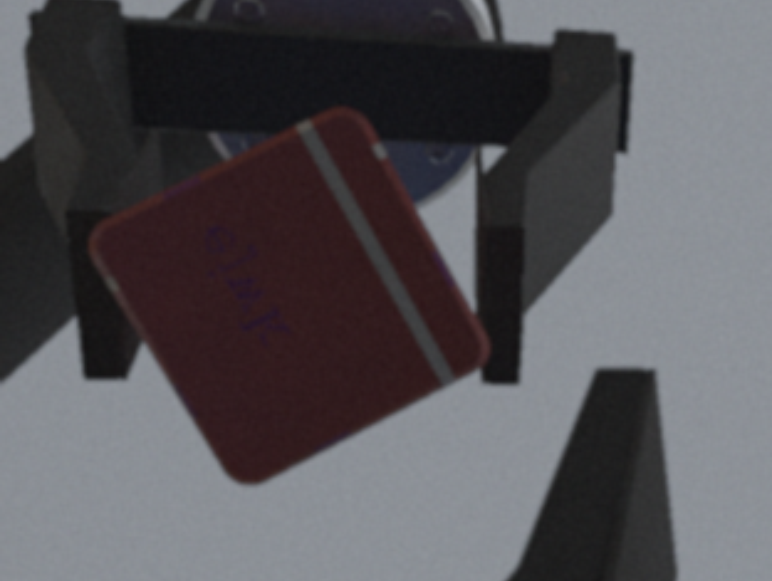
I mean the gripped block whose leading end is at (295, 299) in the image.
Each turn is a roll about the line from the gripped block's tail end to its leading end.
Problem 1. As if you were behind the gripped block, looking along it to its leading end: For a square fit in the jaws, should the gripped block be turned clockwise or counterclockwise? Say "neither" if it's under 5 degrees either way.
Counterclockwise
